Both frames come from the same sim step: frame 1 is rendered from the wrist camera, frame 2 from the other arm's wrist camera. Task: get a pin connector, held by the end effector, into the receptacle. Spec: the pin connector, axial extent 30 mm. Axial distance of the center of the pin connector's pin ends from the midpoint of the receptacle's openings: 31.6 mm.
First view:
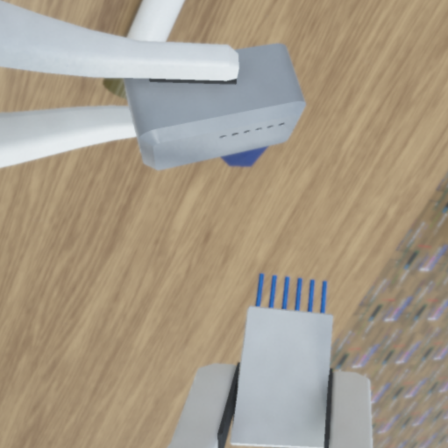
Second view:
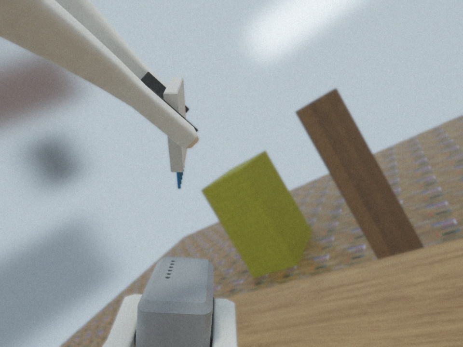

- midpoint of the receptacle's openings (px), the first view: (252, 130)
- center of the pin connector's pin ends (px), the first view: (293, 277)
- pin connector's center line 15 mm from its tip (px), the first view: (285, 357)
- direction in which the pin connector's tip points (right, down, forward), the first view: [0.06, -0.90, 0.43]
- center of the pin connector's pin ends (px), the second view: (181, 177)
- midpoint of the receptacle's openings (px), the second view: (170, 268)
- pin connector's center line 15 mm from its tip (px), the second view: (178, 134)
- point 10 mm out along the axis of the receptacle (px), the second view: (172, 240)
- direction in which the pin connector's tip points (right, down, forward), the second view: [-0.02, 0.86, 0.52]
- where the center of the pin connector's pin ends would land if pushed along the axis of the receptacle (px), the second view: (175, 269)
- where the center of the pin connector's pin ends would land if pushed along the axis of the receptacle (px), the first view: (249, 134)
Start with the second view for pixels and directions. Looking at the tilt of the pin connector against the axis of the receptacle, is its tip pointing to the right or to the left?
right
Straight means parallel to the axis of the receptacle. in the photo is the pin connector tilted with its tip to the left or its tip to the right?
right
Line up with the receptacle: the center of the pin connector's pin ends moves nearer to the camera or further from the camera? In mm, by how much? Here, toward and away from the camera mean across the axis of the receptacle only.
further, 0.8 mm
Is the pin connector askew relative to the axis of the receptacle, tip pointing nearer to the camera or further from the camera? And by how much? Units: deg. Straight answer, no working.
further, 23.7 degrees
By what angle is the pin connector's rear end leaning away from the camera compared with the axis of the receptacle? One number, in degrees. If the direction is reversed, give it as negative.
-23.7
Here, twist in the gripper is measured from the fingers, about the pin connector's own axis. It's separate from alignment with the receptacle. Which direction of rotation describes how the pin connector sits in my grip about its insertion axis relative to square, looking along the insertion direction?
Clockwise
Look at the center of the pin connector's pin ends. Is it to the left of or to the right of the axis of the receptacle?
right
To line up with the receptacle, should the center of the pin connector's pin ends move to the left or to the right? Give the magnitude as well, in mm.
left, 1.5 mm
